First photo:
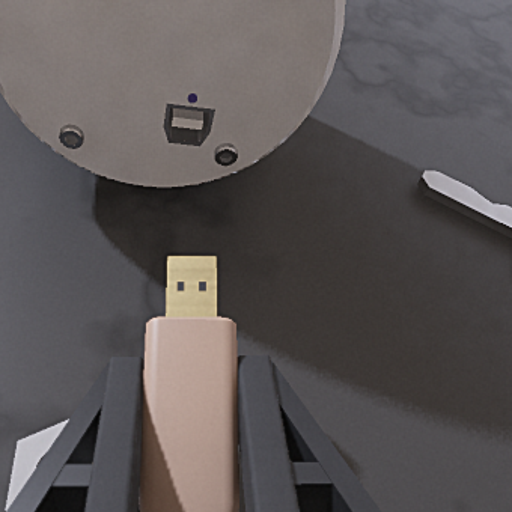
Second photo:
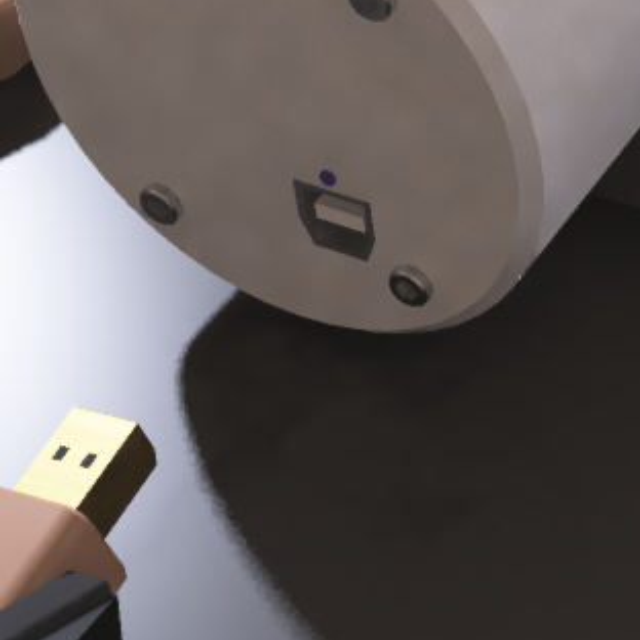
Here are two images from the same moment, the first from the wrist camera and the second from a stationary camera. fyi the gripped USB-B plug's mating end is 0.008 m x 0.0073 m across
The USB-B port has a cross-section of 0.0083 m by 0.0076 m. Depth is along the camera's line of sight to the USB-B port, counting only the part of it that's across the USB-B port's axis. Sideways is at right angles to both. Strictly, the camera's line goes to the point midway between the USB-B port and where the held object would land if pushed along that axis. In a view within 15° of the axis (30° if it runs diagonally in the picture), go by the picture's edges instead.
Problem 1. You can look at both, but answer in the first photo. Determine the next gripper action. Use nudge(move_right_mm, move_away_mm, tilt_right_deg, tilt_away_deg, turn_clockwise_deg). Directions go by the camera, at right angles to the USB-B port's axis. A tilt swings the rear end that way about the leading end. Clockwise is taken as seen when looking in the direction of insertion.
nudge(-0.5, 2.7, 1, -10, 9)
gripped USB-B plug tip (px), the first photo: (192, 266)
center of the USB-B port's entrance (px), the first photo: (187, 126)
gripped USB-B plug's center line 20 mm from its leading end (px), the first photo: (190, 378)
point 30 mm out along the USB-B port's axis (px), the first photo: (189, 233)
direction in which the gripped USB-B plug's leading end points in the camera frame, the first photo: [0.02, -0.94, 0.33]
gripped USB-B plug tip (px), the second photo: (122, 435)
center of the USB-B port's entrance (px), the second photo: (336, 222)
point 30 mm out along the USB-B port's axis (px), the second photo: (183, 391)
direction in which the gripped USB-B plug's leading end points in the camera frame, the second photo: [0.39, -0.76, 0.52]
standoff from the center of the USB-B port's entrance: 40 mm
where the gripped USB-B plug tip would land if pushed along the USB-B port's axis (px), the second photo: (333, 203)
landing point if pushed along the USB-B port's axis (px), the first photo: (189, 114)
